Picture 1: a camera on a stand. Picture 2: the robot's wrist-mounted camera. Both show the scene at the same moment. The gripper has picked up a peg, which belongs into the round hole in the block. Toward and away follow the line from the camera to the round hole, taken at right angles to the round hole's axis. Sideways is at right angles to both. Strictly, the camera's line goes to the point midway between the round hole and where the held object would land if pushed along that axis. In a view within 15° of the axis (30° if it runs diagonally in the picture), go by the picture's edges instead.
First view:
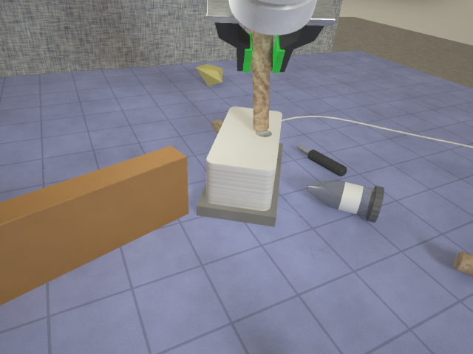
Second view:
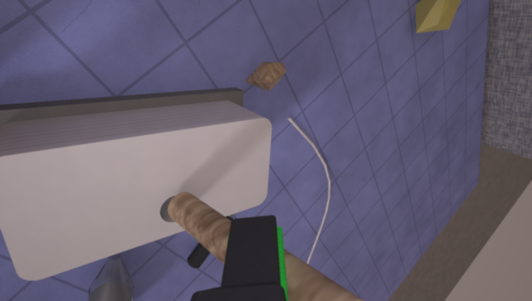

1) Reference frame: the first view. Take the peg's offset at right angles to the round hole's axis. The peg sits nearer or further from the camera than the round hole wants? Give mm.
Further, 2 mm.

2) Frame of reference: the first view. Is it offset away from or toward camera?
Away

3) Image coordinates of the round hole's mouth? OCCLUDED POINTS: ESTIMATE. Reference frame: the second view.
(175, 208)

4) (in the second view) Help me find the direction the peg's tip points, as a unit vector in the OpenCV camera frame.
[-0.67, -0.24, 0.70]

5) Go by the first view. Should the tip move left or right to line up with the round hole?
Right

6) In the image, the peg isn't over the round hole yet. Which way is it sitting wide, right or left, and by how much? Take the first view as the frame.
Left, 3 mm

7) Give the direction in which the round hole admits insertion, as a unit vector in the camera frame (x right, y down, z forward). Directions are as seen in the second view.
[-0.57, -0.36, 0.74]

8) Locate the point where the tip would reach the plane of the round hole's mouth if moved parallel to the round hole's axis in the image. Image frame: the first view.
(260, 131)

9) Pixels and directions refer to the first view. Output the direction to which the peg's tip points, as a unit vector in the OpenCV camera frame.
[0.03, 0.90, 0.44]

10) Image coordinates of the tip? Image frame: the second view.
(180, 205)

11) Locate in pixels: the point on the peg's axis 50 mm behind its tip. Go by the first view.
(261, 72)

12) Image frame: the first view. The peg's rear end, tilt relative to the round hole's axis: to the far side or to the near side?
Far side

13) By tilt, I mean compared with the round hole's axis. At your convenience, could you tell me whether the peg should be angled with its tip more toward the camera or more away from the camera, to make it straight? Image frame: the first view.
Away

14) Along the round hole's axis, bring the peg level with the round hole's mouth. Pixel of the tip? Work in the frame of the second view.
(178, 202)

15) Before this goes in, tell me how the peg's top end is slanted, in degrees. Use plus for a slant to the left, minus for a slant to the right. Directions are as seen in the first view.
+5°

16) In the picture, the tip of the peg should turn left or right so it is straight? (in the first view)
left

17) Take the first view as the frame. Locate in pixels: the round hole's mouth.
(263, 133)

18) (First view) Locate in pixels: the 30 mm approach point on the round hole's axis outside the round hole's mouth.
(267, 101)

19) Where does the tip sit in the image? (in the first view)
(261, 129)

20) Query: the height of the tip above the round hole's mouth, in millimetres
2 mm

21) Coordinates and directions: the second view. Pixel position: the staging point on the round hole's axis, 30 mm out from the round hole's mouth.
(201, 245)
